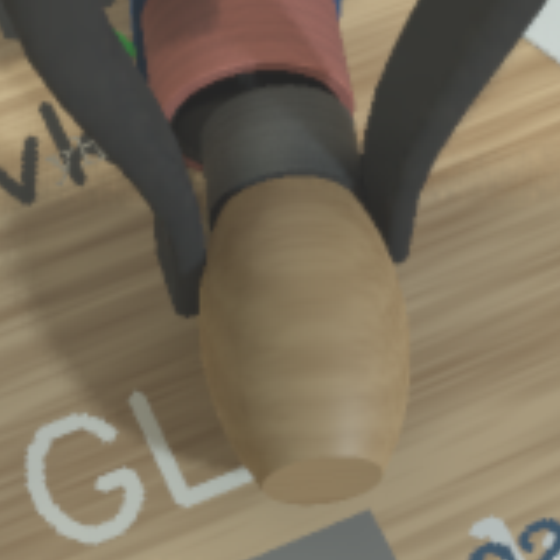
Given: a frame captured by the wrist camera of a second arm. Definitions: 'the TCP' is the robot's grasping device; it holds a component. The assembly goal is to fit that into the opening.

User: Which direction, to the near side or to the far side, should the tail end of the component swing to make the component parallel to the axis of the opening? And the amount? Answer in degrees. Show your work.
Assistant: Tip at (276, 128)
50 mm back along its center line: (319, 455)
If it were straight, that would be at (329, 455)
The difference has a component of 1.7 px to the near side
At about 3.08 px/mm, that's 1.7 / 3.08 = 0.6 mm
Its tail end leans asin(0.6 / 50) = 1° that way, so its tip points to the far side
Answer: 1° to the far side

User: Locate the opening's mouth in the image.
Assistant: (255, 122)

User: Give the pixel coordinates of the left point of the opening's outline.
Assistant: (176, 135)

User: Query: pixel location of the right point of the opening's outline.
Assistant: (334, 109)

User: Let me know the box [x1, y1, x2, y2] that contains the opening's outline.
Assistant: [176, 74, 334, 166]

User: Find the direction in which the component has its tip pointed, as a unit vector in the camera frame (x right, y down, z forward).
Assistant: [-0.09, -0.88, 0.47]

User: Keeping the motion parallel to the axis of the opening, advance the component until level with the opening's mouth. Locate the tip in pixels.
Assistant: (275, 120)

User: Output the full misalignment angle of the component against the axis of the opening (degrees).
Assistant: 2
